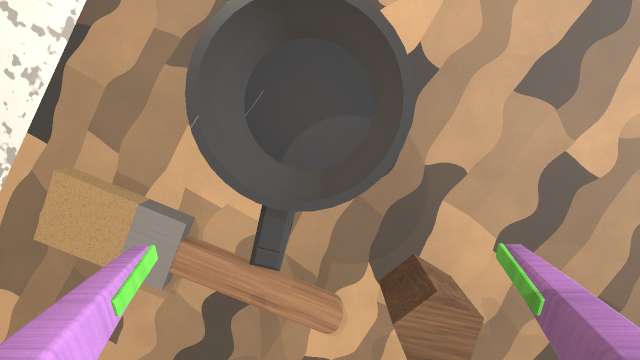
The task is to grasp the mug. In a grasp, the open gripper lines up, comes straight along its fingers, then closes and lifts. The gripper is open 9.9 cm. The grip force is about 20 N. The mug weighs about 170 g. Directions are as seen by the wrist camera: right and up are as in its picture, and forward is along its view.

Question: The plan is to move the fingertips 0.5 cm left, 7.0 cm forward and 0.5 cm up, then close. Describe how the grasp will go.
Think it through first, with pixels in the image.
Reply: Open fingertips: [210, 212] and [417, 211]
Their height above the table: 2.3 cm
Way in: clear.
The fingers overlap it by 4.2 cm from their tips.
Width at the pads: 1.1 cm
Once gripped, the pads press on it head-on.
Weight: about 170 g
Center of mass: [303, 118]
The pads can hold that.
Answer: It's held firmly, and lifts cleanly.

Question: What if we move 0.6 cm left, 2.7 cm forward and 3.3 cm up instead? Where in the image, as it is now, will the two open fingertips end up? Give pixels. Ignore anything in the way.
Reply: [172, 146] and [444, 144]

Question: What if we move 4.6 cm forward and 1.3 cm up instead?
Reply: [205, 198] and [443, 196]

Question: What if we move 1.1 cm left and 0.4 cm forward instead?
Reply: [126, 248] and [452, 247]

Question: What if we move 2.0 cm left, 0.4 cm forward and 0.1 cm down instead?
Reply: [97, 251] and [424, 250]

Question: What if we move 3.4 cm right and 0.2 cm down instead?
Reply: [272, 258] and [613, 256]

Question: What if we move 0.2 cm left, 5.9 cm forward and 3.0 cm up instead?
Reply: [208, 159] and [429, 157]
